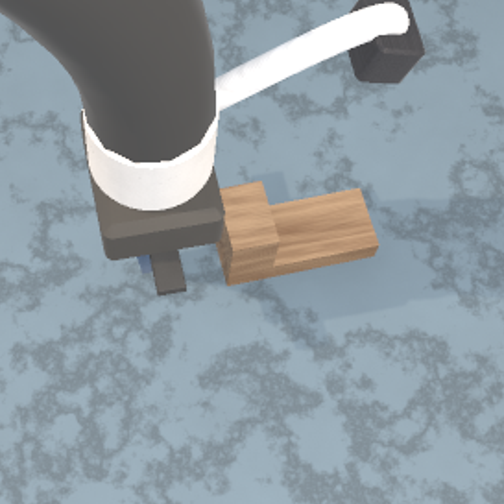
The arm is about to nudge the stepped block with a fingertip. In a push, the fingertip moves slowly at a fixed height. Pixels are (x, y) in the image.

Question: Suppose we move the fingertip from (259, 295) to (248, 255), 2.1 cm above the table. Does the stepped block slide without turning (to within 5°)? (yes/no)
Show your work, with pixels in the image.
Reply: In the image, it goes mostly up.
The center of mass is at (275, 233).
The push's line passes left of the center of mass.
Pushing up, left of the center of mass, turns it clockwise.
Answer: no
